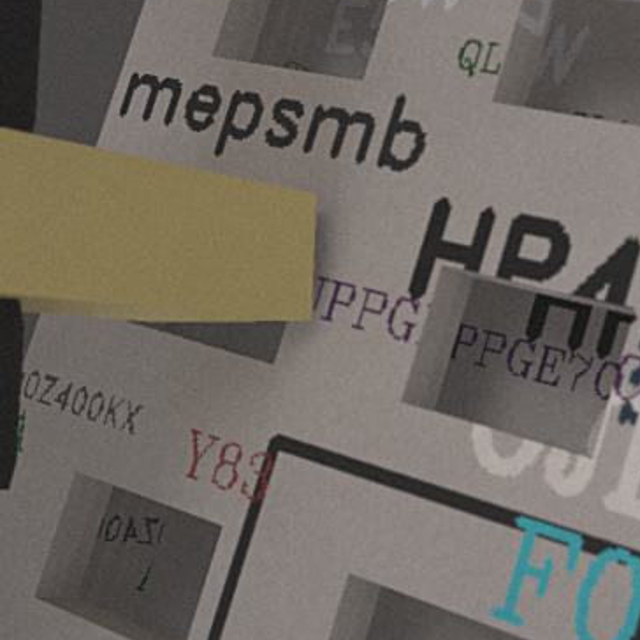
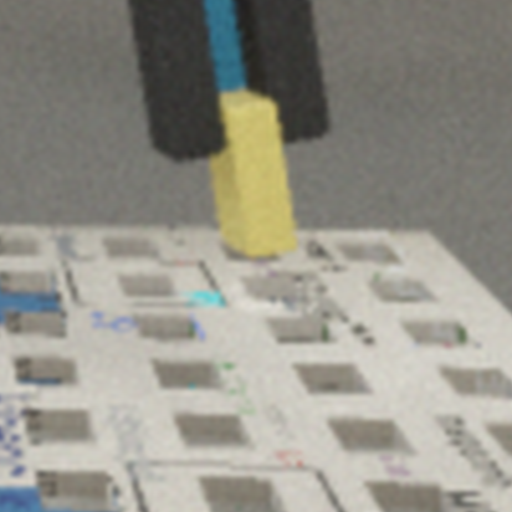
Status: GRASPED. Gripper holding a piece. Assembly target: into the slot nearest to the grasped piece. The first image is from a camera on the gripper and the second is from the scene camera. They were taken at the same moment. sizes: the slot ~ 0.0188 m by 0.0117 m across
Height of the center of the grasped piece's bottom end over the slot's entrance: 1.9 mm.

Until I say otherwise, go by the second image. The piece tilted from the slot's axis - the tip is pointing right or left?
right
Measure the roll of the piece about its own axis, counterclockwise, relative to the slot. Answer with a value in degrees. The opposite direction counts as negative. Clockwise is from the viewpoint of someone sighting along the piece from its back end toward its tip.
12
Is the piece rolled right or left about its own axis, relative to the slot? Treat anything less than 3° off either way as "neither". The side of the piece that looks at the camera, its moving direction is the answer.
right
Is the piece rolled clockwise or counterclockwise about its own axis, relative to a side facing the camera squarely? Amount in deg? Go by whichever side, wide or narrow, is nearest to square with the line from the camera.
Unclear from this view: probably between 14° counterclockwise and 43° counterclockwise. A closer look or another angle would help.
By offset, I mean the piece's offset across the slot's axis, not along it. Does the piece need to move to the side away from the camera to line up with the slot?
Yes
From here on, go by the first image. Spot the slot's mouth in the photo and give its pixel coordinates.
(217, 279)
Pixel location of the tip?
(238, 260)
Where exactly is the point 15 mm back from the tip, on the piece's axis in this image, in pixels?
(90, 240)
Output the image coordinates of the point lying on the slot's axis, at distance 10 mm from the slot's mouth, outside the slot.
(126, 251)
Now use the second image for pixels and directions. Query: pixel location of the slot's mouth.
(247, 250)
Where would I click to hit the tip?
(259, 245)
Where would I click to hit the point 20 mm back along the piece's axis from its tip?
(245, 160)
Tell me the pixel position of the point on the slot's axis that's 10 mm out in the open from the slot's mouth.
(247, 207)
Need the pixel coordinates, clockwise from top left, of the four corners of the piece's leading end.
(224, 241), (266, 234), (295, 250), (252, 258)
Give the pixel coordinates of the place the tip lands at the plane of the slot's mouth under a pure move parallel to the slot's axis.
(259, 254)
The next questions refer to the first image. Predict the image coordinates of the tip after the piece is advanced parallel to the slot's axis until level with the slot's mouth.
(254, 265)
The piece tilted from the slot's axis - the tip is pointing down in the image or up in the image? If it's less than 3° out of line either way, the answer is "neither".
up
